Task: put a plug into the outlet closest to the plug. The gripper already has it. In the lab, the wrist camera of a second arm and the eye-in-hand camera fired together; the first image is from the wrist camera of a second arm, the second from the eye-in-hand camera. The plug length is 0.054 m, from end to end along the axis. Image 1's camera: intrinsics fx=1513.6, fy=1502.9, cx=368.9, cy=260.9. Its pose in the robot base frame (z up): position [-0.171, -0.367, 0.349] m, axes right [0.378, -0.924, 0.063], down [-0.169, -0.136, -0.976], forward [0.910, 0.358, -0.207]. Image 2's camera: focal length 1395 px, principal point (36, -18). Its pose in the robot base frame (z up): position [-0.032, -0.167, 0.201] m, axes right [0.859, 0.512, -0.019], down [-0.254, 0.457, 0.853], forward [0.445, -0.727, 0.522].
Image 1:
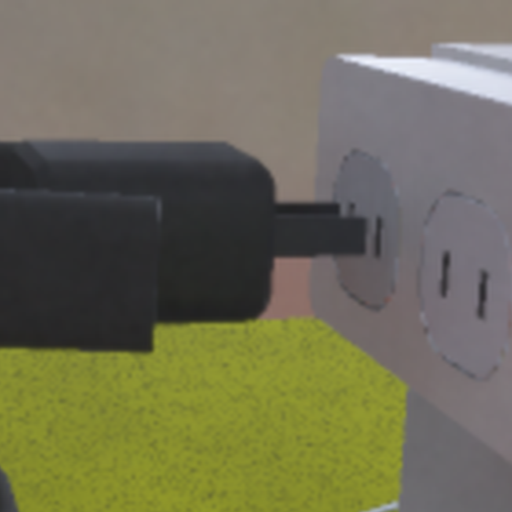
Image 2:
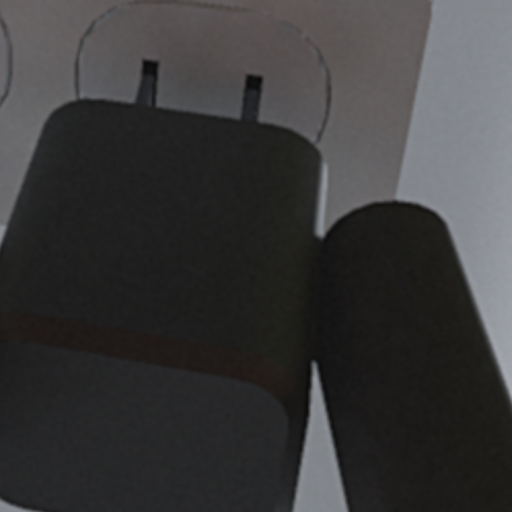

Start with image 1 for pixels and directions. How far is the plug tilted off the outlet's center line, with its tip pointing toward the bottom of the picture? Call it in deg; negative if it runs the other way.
0.1
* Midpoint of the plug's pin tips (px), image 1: (351, 228)
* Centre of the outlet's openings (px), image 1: (364, 229)
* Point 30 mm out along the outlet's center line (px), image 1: (187, 231)
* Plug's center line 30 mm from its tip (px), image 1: (174, 230)
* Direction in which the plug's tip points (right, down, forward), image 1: [0.93, -0.02, 0.37]
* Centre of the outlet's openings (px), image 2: (200, 90)
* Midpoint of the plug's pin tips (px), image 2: (198, 102)
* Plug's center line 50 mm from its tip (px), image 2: (132, 417)
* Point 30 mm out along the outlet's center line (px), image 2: (165, 253)
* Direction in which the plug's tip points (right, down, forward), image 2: [0.22, -0.51, 0.83]
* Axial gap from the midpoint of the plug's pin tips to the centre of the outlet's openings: 2.1 mm
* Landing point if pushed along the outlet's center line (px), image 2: (200, 92)
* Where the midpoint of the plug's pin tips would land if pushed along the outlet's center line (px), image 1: (363, 228)
